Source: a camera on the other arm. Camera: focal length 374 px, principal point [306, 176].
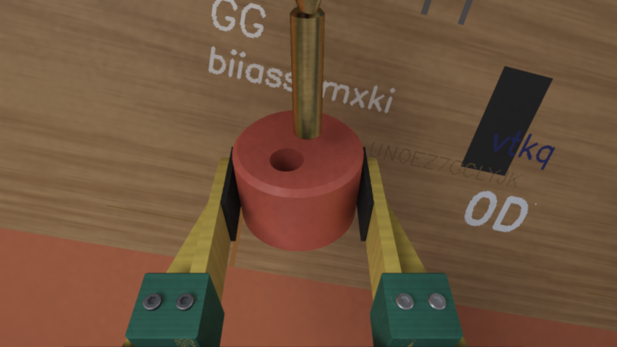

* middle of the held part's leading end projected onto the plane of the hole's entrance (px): [307, 159]
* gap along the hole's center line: 10.6 mm
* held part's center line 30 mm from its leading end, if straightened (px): [308, 37]

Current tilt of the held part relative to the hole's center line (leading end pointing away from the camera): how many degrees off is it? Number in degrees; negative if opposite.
-6
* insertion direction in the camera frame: [0.00, 0.71, 0.71]
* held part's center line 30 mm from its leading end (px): [307, 32]
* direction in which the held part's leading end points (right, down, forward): [0.00, 0.78, 0.63]
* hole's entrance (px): [286, 159]
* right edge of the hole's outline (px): [303, 159]
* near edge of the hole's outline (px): [286, 171]
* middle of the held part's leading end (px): [307, 133]
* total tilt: 6°
